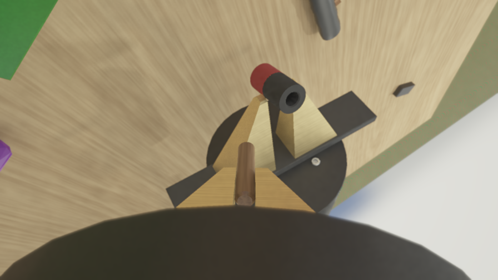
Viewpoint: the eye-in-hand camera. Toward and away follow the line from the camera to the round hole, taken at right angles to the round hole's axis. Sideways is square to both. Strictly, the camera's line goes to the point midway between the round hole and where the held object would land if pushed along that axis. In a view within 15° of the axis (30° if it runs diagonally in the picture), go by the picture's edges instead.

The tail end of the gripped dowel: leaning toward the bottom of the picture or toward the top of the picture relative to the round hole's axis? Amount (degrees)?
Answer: down, 19 deg
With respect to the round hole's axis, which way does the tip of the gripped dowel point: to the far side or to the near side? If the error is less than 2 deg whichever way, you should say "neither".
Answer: far side
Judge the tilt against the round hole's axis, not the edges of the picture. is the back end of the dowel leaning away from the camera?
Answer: no
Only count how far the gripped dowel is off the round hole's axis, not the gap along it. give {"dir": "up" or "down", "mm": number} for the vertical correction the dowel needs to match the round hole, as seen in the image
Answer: {"dir": "up", "mm": 25.6}
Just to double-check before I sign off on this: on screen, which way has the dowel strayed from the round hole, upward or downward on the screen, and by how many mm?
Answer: Downward, 25.6 mm
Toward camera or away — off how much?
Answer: 10.2 mm toward the camera.
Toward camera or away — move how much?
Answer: 10.2 mm away from the camera.
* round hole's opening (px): [292, 99]
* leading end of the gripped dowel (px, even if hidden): [246, 147]
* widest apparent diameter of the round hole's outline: 16 px
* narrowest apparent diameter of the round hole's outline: 11 px
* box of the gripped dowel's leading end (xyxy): [240, 142, 252, 152]
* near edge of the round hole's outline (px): [289, 95]
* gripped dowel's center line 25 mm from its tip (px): [245, 192]
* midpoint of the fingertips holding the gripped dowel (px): [245, 172]
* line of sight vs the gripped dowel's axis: 33 deg
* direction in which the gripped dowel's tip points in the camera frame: [0.01, -0.52, 0.85]
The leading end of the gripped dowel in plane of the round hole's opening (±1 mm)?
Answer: no
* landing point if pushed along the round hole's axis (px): [235, 135]
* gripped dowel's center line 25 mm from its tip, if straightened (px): [284, 190]
